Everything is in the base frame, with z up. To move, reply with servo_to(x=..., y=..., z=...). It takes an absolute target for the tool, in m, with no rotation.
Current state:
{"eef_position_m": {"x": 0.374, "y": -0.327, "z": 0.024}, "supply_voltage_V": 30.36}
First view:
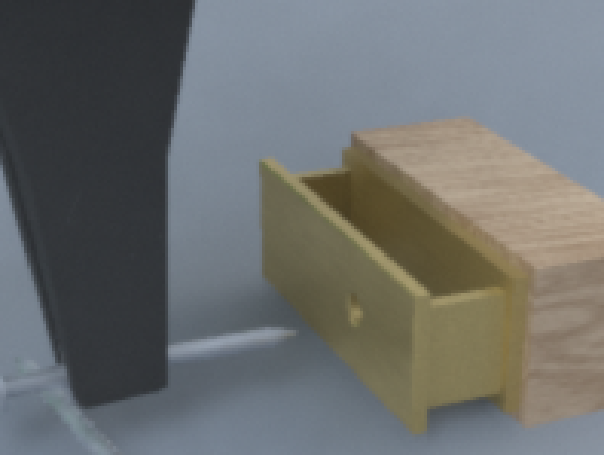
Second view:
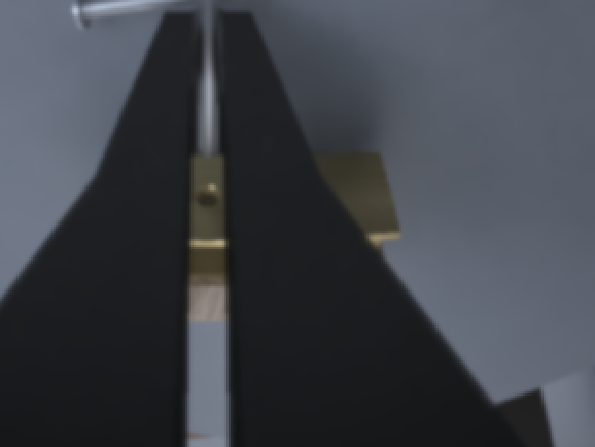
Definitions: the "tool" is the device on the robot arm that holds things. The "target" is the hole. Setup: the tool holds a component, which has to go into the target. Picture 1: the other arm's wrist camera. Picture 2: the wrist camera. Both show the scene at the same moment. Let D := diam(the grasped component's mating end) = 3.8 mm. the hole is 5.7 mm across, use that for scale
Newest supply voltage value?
30.36 V
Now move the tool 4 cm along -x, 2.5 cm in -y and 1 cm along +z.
servo_to(x=0.334, y=-0.352, z=0.034)
